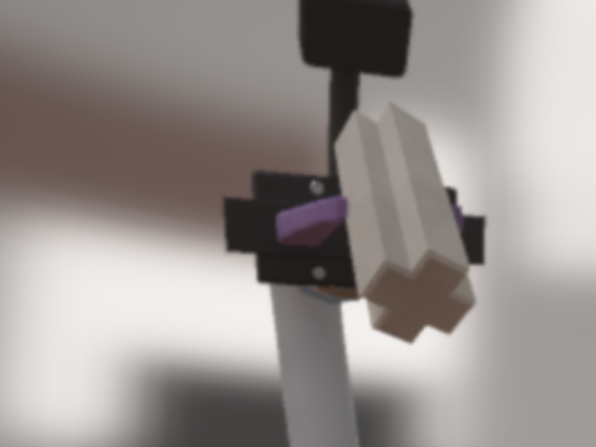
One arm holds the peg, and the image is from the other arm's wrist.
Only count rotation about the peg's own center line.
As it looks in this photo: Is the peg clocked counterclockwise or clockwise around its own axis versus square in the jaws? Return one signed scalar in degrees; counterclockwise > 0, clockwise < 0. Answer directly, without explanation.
-25
